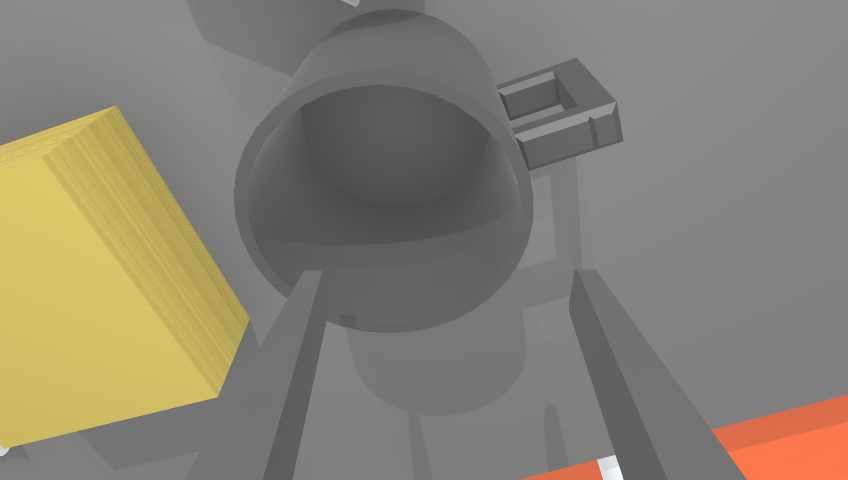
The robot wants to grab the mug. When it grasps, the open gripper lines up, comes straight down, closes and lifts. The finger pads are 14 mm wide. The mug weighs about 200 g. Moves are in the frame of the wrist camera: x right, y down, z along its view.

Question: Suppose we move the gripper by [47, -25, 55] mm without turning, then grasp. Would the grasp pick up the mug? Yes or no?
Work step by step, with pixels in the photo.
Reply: Open fingertips: [484, 204] and [662, 203]
Their height above the table: 37 mm
Way in: a finger hits the mug at [496, 290].
Answer: No

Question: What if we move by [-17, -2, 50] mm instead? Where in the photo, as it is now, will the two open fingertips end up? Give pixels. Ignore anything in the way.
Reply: [301, 269] and [483, 268]

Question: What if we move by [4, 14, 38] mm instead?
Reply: [357, 321] and [551, 321]
